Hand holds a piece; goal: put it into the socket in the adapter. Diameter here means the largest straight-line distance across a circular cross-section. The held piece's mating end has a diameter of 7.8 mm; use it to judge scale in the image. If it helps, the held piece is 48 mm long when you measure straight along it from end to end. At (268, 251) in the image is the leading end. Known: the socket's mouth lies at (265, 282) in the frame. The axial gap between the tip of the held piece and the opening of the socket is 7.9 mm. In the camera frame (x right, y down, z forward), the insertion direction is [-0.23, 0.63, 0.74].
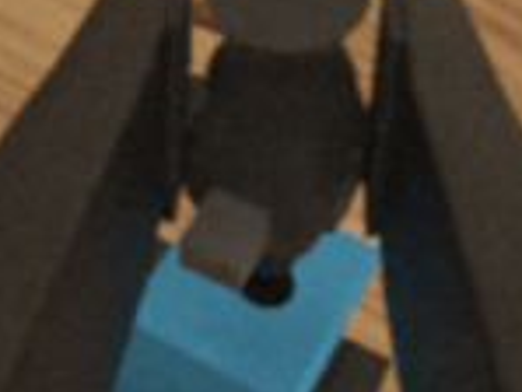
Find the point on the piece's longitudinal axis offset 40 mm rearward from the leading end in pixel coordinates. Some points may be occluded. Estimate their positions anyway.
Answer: (284, 41)
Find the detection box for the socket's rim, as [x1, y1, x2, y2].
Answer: [235, 256, 296, 308]
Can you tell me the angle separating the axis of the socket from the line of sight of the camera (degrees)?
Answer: 34.1 degrees
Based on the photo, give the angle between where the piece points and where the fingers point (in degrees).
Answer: 66.4 degrees
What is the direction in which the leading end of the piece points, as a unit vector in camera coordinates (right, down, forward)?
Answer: [-0.06, 0.60, 0.80]
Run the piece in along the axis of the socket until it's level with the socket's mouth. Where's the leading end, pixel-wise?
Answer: (256, 284)
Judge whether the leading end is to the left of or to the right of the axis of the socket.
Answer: Left
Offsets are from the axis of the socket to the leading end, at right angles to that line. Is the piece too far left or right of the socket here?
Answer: left
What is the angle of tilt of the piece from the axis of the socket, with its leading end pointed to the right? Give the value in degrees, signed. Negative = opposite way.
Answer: 8.2
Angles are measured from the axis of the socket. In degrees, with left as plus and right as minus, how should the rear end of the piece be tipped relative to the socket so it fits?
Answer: -8.2°
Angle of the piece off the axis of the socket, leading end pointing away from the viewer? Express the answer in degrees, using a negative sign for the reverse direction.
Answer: 6.3
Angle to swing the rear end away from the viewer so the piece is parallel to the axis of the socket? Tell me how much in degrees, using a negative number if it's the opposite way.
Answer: 6.3
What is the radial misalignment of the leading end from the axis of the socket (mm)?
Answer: 1.3 mm
